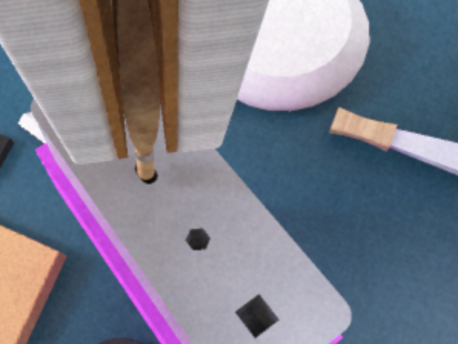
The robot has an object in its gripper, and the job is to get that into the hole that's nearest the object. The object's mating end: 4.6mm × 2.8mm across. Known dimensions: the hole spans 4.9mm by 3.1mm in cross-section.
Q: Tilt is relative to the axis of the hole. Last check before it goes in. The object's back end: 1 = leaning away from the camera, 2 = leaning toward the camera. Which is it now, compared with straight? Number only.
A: 2

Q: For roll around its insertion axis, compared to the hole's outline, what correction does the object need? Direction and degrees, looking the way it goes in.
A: Counterclockwise 29.0°
